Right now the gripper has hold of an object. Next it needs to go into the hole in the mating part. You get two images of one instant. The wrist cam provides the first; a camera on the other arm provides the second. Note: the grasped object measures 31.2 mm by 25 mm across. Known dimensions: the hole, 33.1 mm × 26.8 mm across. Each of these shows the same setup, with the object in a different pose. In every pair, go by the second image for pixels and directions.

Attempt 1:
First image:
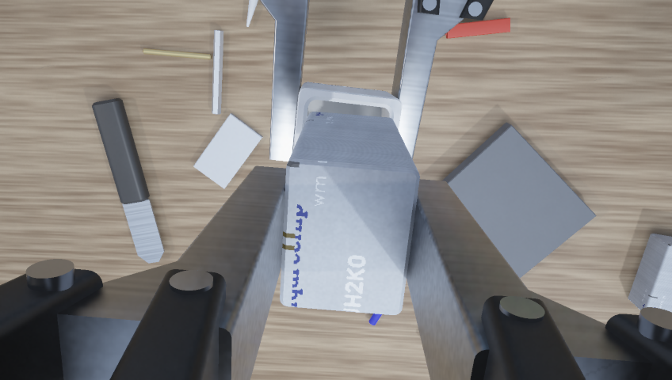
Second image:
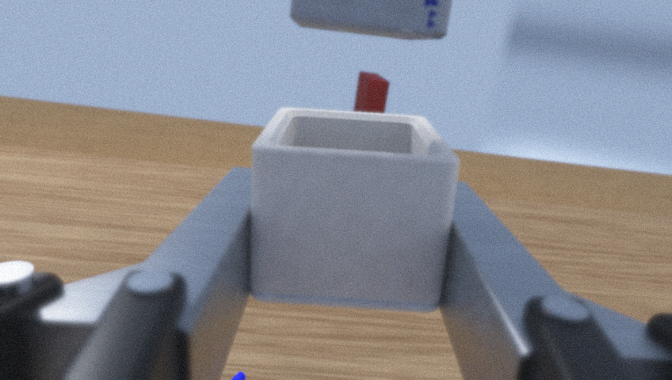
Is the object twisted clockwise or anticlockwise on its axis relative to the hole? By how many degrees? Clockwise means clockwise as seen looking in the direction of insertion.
Anticlockwise, 2°
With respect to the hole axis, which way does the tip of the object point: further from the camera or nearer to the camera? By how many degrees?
Nearer, 3°
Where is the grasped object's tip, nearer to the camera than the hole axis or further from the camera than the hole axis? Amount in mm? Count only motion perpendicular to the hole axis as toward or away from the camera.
0.0 mm
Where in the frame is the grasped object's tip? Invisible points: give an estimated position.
(361, 32)
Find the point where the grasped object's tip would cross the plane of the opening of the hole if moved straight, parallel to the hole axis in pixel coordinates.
(354, 128)
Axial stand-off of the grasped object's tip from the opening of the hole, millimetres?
18.0 mm

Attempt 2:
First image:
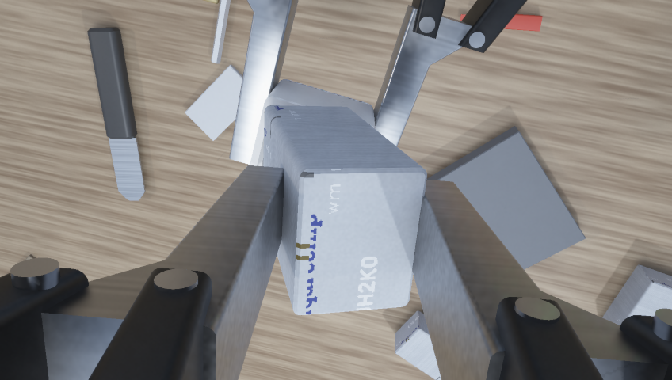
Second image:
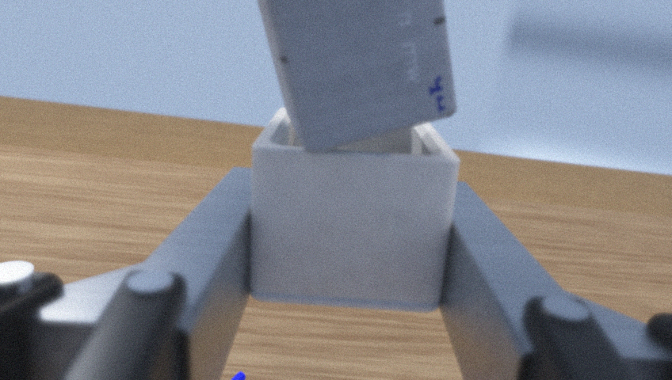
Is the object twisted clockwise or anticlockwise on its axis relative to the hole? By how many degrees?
Anticlockwise, 12°
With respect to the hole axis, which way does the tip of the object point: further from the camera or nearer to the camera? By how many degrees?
Further, 6°
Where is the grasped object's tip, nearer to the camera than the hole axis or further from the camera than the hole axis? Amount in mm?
Nearer, 6.0 mm
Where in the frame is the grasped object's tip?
(361, 113)
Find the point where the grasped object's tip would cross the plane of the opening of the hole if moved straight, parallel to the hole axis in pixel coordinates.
(359, 135)
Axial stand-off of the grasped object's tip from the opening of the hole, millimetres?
4.0 mm

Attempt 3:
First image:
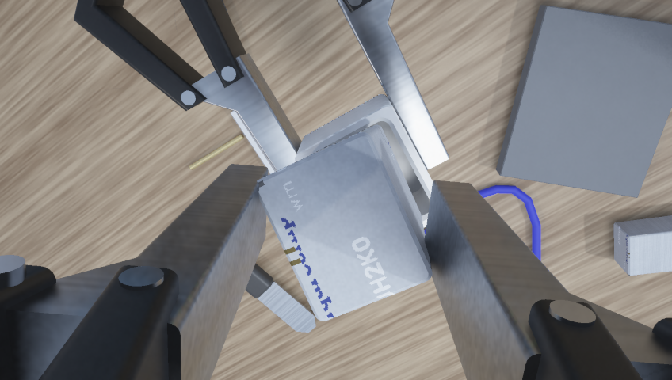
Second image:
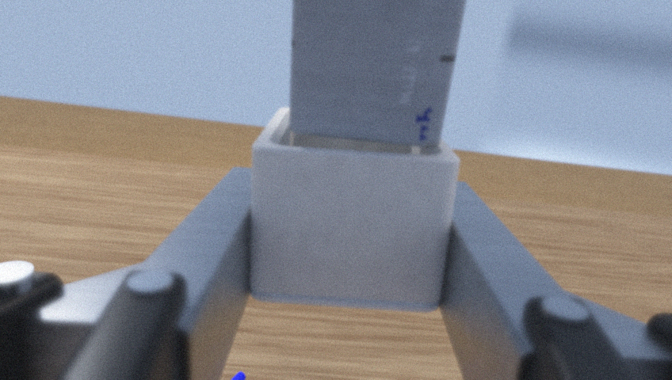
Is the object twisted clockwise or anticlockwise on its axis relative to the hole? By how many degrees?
Clockwise, 4°
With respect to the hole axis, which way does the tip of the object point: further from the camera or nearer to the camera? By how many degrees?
Further, 10°
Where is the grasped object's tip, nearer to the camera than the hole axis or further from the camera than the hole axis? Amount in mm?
Nearer, 1.9 mm
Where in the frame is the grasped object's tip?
(366, 110)
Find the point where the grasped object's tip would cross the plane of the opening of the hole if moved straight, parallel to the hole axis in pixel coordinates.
(365, 131)
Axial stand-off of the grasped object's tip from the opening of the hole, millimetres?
4.1 mm

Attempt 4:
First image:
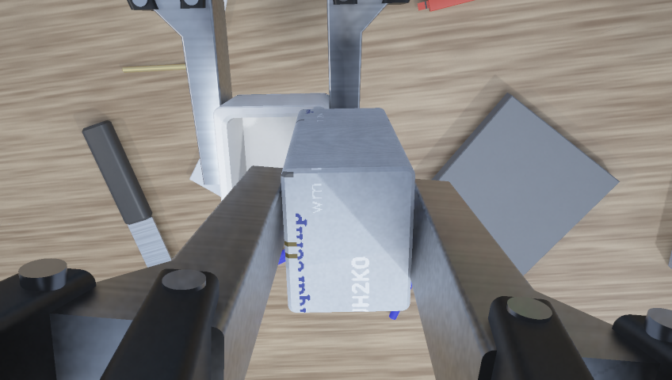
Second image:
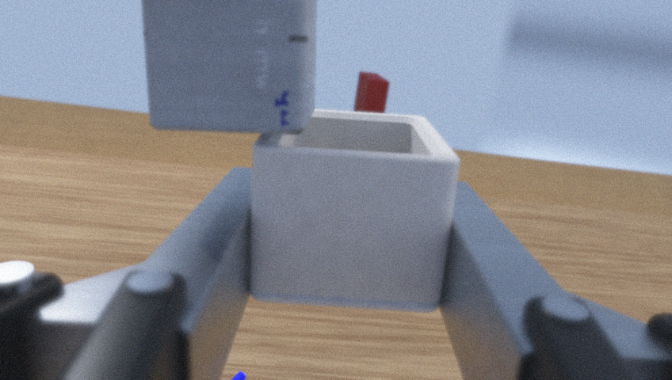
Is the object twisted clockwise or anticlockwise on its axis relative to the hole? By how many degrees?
0°
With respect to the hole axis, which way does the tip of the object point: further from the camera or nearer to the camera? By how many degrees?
Nearer, 3°
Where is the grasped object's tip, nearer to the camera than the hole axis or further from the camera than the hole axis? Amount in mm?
Nearer, 2.2 mm
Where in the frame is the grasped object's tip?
(244, 119)
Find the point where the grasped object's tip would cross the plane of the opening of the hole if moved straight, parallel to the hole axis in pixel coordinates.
(244, 125)
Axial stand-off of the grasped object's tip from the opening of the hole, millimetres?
1.2 mm
